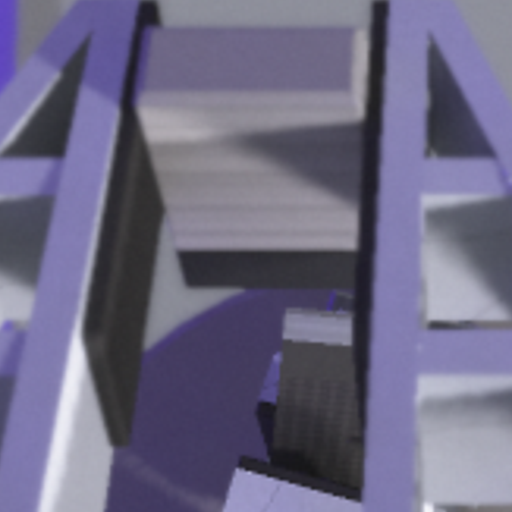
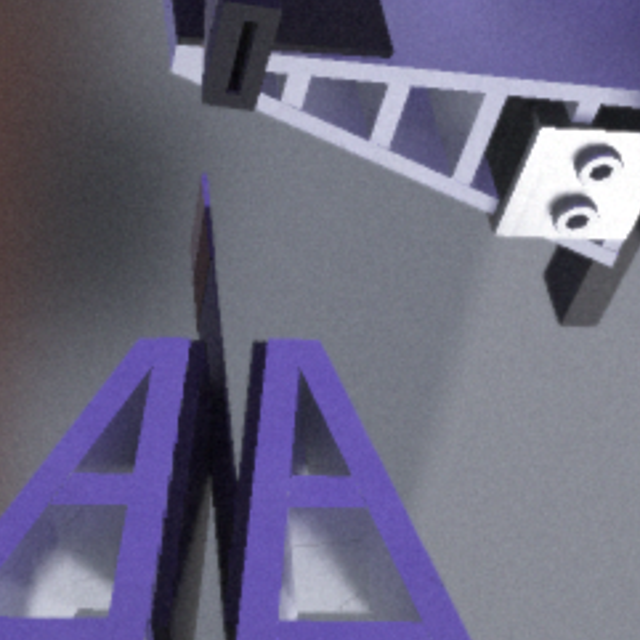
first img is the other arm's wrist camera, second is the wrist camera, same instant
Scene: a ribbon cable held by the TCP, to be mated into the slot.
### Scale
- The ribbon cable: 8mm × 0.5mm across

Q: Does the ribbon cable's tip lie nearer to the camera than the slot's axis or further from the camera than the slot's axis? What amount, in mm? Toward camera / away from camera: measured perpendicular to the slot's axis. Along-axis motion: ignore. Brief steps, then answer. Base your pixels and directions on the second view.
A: The second view: leading end at x=198, y=211, slot at x=240, y=58
The first view: leading end at x=340, y=315, slot at x=284, y=250
Let g be the gap along the axis, d the offset away from the second view's camera, and s the offset to the right in the second view
s ≈ -3.3 mm
In the second view it looks 12.7 mm out along the axis: 0.67 g + 0.75 d + 0.01 s = 12.7
In the first view it looks 3.1 mm across the axis (right is positive): 0.92 d - 0.39 s = 3.1
Solving: g = 16.8 mm, d = 2.0 mm
Final answer: Further, 2.0 mm

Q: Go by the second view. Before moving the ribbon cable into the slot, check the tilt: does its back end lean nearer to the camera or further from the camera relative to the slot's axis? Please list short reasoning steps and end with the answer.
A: If it were straight, the ribbon cable would be seen about 47° from end-on
It's seen about 41° from end-on
Its back end leans 47 - 41 = 6° nearer to the camera, so its leading end points further from the camera
Final answer: Nearer

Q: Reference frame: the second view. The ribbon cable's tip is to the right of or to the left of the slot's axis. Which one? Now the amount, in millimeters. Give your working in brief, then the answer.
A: Leading end at x=198, y=211, slot at x=240, y=58
Gap along the axis ≈ 16.9 mm
Pushed straight in, it lands at x=203, y=73
Its miss has a component of 36.2 px to the left
Scale that way ≈ 11.11 px/mm
Offset = 36.2 / 11.11 = 3.3 mm
Final answer: Left, 3.3 mm

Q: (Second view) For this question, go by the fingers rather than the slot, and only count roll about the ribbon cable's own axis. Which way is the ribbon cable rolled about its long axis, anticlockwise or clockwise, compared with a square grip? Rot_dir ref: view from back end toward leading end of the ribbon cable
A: Clockwise

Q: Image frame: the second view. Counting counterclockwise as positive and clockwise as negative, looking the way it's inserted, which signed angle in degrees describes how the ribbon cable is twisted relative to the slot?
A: 3°

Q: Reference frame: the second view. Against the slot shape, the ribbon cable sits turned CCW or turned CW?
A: CCW

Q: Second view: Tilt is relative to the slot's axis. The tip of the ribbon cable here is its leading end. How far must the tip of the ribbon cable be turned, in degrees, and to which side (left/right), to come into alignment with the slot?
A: 5 degrees, right

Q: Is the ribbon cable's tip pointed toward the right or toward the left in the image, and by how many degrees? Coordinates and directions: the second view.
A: Toward the left, 5°
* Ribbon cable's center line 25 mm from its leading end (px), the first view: x=319, y=461
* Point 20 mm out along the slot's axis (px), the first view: x=306, y=371
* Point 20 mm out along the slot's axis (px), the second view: x=238, y=223
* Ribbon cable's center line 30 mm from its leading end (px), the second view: x=225, y=502
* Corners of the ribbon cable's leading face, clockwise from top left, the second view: x=201, y=173, x=207, y=174, x=195, y=246, x=189, y=246
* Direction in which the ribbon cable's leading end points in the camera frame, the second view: [-0.16, -0.59, 0.79]
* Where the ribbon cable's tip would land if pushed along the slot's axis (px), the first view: x=325, y=209

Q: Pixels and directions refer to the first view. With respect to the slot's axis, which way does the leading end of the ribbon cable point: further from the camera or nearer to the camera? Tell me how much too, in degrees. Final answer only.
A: Further, 3 degrees

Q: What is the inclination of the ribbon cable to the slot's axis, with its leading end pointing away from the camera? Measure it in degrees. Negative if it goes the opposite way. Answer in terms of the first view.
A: 3

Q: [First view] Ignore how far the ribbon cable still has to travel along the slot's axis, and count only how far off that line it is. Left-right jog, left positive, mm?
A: 3.0 mm

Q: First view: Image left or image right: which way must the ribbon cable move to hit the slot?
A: Image left
